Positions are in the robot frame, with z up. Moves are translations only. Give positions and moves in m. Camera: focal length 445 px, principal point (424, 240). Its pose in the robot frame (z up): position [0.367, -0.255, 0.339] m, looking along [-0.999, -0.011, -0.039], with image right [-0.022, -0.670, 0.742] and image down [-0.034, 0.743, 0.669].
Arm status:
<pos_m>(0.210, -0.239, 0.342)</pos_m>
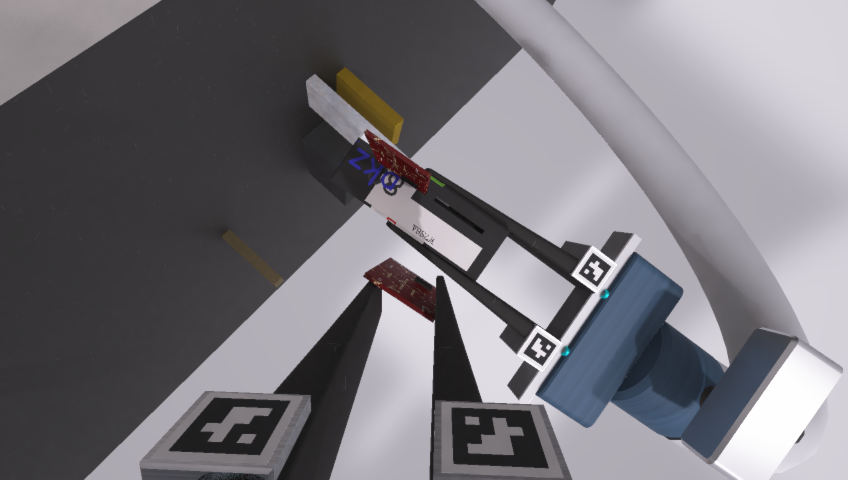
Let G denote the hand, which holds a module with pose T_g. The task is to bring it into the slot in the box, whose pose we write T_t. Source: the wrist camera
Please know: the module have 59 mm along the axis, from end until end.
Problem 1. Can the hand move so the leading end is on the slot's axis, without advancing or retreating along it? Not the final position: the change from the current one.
(0.000, -0.033, -0.003)
